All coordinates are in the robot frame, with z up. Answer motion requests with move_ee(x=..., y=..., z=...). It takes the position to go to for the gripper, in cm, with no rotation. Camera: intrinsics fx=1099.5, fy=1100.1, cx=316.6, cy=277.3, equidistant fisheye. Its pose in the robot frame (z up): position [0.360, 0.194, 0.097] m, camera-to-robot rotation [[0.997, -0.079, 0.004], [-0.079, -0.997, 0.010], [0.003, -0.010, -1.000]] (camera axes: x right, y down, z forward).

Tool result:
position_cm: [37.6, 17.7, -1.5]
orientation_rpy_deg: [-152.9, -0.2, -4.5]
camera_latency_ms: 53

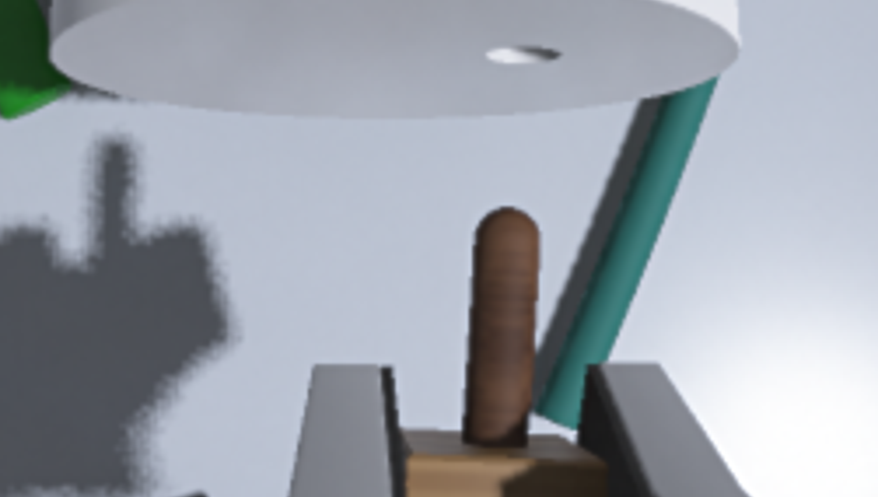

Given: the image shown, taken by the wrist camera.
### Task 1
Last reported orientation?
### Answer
[-152.9, -0.2, -4.5]
